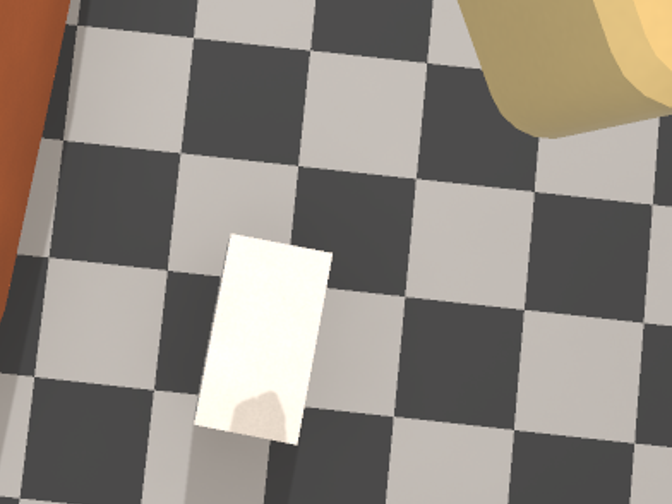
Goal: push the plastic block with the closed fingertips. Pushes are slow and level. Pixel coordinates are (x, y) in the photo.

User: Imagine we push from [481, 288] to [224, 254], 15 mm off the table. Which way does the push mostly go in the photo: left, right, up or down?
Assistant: left

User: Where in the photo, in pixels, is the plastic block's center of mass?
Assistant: [259, 337]

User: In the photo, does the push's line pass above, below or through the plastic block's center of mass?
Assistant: Above it

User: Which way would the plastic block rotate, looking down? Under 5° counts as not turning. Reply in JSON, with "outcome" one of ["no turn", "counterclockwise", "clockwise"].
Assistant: {"outcome": "counterclockwise"}
